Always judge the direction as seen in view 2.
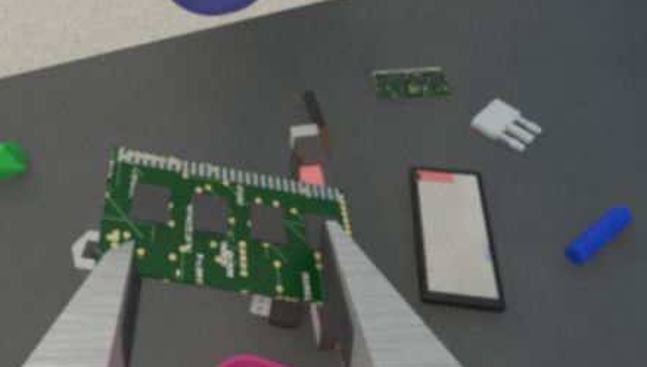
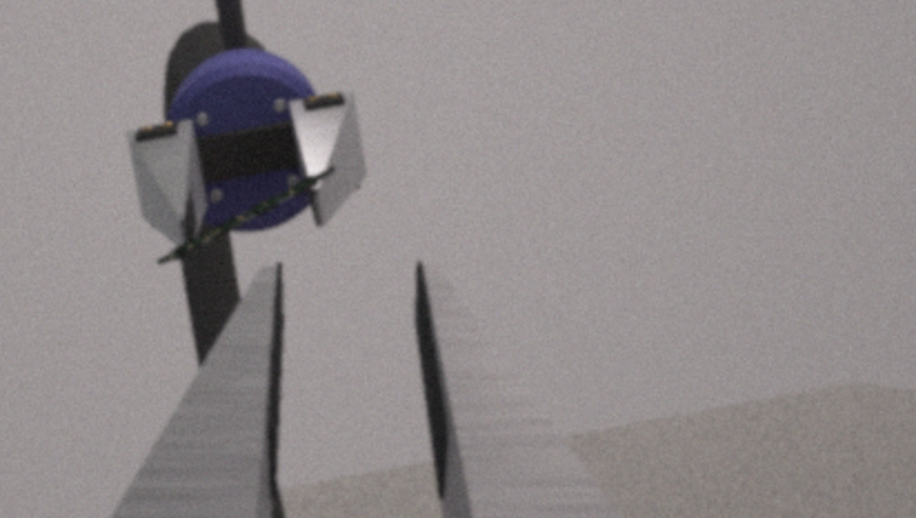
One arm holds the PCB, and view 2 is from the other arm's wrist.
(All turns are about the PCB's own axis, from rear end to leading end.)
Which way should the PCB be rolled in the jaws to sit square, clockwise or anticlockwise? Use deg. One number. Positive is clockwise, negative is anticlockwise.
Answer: 17.4
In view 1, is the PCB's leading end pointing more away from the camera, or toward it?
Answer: away
